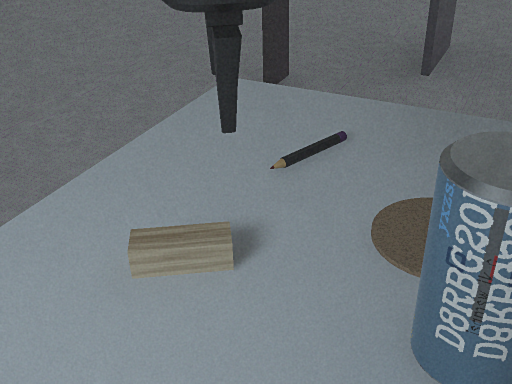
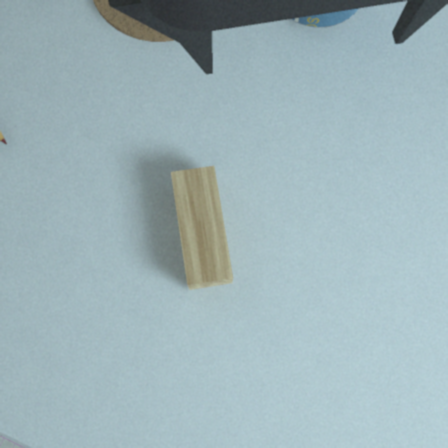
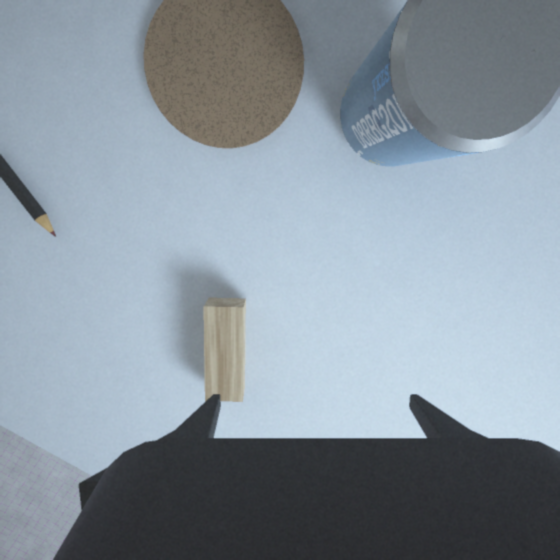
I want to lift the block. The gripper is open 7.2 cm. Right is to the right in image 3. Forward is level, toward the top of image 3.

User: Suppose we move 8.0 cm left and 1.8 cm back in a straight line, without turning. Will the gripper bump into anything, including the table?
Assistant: No
